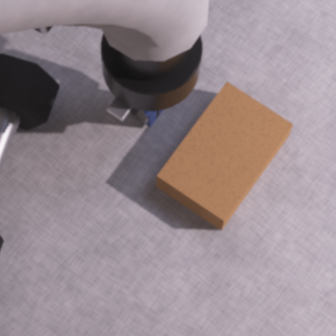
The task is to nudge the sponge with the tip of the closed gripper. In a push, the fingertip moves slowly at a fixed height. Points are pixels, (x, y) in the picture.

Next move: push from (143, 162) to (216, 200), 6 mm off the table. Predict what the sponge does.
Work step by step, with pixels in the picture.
In the picture, it goes mostly right.
The center of mass is at (224, 155). Projected to the push's height, it's at (223, 159).
The push's line passes below the center of mass.
Pushing right, below the center of mass, turns it counterclockwise.
Answer: It slides, and turns counterclockwise by about 40° (seen from above).
